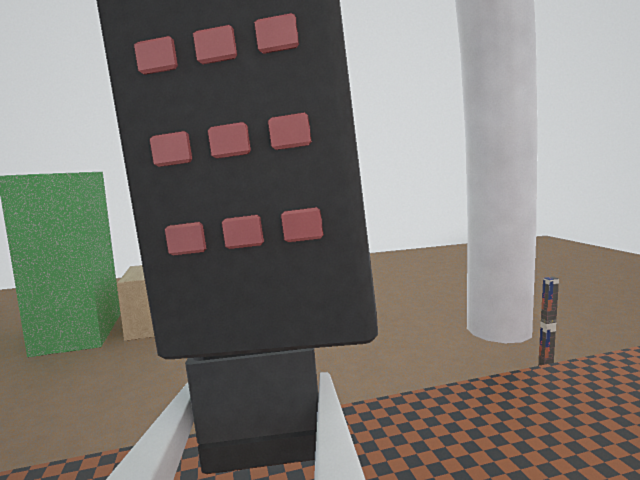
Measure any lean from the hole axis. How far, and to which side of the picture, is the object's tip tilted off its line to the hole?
2° to the right
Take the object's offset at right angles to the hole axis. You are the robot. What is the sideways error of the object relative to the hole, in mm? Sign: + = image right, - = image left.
+4.3 mm
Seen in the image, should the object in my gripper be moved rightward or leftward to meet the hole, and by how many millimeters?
Leftward, 4.3 mm
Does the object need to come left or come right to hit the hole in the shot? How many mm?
Left, 4.3 mm
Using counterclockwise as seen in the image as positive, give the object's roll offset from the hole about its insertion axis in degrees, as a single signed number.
-11
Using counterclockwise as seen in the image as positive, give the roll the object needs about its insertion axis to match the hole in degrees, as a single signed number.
11
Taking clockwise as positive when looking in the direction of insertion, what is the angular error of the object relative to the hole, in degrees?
11°
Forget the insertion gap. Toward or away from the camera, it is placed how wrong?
Too much toward the camera
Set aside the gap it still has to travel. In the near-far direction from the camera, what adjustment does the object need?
Move it farther from the camera.
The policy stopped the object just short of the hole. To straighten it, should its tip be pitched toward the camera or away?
Its tip should be pitched away from the camera.
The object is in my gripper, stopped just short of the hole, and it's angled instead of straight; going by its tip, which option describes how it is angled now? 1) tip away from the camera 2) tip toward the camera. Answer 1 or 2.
2
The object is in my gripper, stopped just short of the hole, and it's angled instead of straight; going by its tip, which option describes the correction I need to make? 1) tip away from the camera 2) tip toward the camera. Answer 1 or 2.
1
